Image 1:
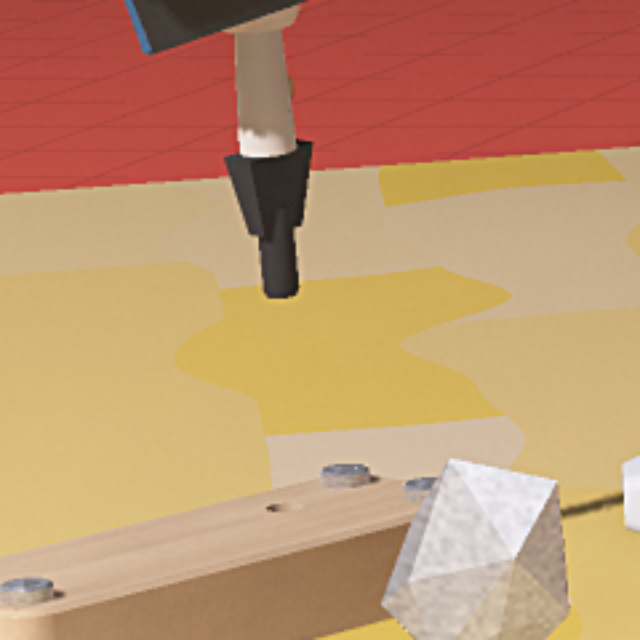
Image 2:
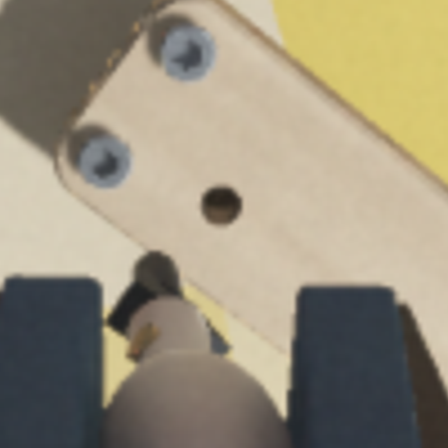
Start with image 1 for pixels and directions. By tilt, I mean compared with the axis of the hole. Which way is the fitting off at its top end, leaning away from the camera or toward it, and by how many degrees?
Toward the camera, 6°
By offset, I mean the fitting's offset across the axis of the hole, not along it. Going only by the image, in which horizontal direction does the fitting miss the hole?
Rightward
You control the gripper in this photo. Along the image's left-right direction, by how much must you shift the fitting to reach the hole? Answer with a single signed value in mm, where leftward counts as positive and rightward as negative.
+1.2 mm
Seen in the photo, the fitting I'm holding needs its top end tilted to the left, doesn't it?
No
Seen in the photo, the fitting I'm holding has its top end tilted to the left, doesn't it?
Yes
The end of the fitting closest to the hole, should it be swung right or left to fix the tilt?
It should be swung left.
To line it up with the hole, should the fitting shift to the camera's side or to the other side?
the camera's side
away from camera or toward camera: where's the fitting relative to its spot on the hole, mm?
away from camera, 6.2 mm
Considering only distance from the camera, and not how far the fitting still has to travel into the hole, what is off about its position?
It is too far from the camera
